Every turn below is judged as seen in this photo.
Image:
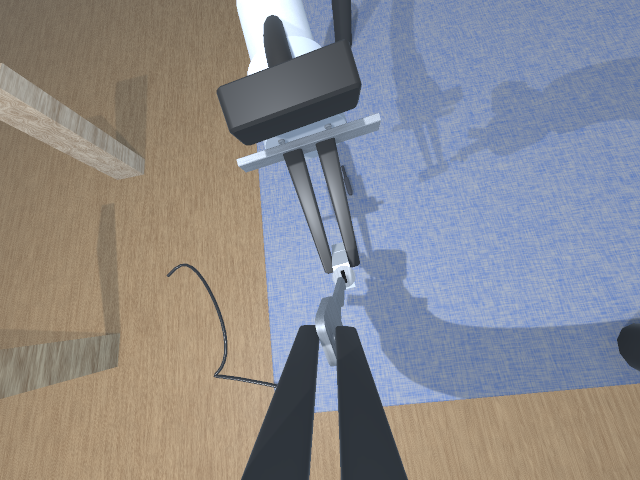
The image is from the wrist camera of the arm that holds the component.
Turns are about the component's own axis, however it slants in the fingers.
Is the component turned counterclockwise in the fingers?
yes

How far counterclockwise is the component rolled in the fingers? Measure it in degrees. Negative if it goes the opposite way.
20
